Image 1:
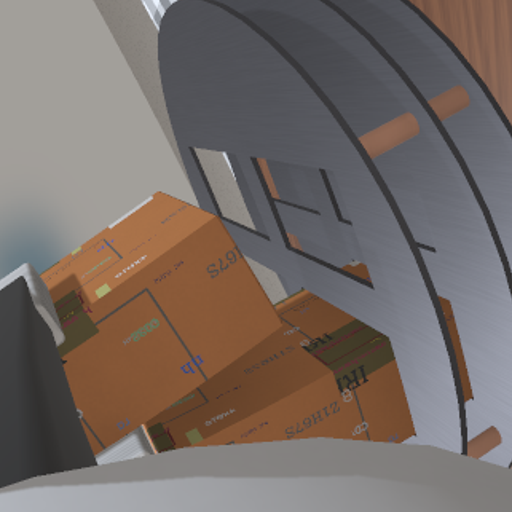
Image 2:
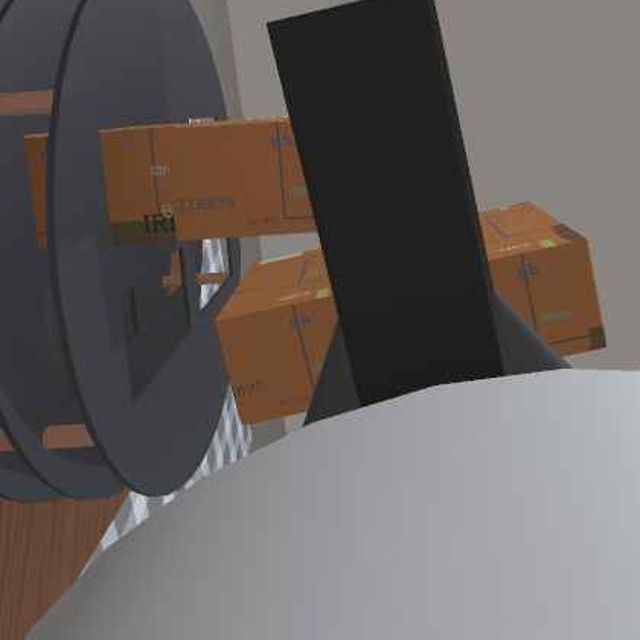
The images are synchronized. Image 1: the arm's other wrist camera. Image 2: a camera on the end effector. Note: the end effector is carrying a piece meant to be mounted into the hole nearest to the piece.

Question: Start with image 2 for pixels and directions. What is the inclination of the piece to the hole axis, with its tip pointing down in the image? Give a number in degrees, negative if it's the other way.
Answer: 8.7
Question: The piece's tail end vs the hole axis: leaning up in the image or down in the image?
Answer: Up
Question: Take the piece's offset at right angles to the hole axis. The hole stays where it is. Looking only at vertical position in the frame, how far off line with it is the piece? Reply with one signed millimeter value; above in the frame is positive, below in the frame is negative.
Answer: -6.6 mm
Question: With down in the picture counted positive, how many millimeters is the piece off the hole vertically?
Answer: 6.6 mm
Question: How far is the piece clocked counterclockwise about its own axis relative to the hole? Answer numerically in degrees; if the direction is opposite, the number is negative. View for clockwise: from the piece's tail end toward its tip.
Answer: 0.3
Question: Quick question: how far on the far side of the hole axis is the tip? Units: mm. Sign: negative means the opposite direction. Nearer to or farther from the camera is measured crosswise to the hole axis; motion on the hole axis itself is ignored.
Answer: -4.0
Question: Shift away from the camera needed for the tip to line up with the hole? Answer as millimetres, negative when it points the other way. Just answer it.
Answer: 4.0
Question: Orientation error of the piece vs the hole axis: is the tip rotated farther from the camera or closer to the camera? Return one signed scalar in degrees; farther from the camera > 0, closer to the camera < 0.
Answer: 3.2
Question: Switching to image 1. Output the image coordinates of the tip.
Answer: [215, 248]
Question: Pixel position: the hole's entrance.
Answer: [306, 215]
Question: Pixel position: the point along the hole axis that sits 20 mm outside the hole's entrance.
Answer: [236, 252]
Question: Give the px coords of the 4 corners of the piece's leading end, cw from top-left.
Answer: [161, 191], [218, 216], [282, 321], [213, 272]
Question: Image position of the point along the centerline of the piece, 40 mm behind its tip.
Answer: [71, 350]
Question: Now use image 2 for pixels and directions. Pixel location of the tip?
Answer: [247, 333]
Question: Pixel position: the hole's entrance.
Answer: [161, 315]
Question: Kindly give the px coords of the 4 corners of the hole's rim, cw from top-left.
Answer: [119, 296], [182, 245], [191, 328], [132, 405]
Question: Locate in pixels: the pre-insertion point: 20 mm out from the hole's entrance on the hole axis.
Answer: [230, 310]
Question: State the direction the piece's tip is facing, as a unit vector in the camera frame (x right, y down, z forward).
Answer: [-0.97, 0.22, 0.03]
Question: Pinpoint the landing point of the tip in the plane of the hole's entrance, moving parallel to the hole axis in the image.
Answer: [155, 339]
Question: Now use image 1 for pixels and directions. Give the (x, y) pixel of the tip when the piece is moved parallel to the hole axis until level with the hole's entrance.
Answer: [309, 200]
